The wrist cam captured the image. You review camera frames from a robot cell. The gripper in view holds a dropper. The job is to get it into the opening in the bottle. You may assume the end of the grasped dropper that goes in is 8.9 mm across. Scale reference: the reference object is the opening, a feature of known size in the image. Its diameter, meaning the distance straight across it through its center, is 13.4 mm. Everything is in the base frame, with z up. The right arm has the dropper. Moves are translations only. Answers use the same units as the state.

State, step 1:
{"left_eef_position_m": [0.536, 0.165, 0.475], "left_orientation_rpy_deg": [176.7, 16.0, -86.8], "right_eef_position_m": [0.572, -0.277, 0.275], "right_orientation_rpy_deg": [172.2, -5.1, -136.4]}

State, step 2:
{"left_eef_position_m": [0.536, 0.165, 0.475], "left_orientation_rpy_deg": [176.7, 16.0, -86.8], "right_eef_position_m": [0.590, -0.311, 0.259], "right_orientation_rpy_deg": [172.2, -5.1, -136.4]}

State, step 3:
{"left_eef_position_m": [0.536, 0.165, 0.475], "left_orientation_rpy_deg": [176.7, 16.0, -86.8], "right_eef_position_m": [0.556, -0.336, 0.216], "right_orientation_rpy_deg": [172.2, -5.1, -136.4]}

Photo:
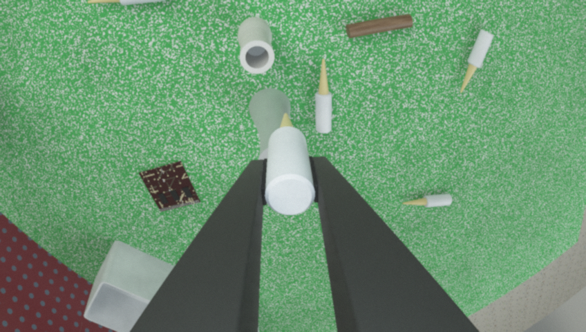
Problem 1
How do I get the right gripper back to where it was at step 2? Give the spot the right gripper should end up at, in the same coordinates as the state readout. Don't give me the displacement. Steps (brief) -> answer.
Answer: Now at [0.556, -0.336, 0.216]
Move by [0.034, 0.025, 0.043]
x: 0.556 + 0.034 = 0.590
y: -0.336 + 0.025 = -0.311
z: 0.216 + 0.043 = 0.259
Answer: [0.590, -0.311, 0.259]
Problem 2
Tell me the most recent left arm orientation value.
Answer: [176.7, 16.0, -86.8]
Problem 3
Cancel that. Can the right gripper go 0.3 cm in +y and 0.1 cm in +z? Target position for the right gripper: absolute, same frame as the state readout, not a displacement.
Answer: [0.556, -0.333, 0.217]
